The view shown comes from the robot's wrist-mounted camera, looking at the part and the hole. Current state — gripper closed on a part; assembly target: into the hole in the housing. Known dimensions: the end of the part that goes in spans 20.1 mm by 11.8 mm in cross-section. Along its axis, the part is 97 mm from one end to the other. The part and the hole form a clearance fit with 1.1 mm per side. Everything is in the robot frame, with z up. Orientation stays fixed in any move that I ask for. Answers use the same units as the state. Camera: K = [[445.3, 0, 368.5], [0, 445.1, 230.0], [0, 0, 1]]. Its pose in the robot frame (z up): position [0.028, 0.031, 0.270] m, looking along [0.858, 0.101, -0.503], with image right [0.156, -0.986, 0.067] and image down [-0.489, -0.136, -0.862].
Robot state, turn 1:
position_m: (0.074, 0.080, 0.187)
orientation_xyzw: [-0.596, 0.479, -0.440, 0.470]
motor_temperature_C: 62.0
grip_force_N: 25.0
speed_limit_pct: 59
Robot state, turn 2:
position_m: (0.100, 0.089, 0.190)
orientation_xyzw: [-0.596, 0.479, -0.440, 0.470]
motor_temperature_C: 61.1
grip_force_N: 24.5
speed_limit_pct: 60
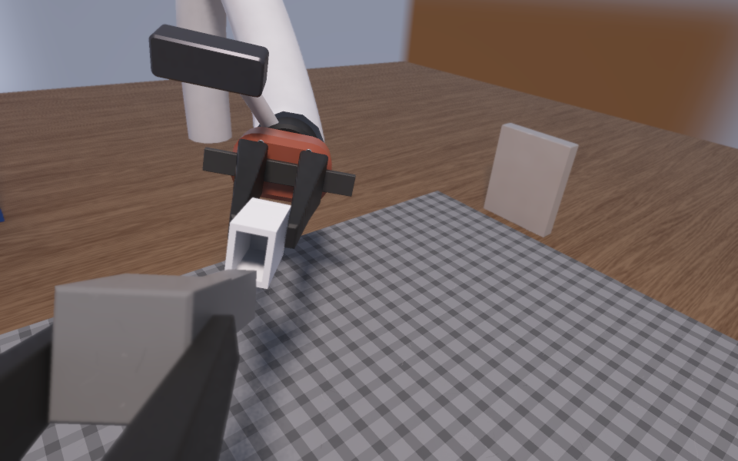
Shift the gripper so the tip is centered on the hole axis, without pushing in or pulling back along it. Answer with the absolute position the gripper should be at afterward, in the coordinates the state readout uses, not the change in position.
(0.102, 0.089, 0.201)
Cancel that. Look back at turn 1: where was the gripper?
(0.074, 0.080, 0.187)
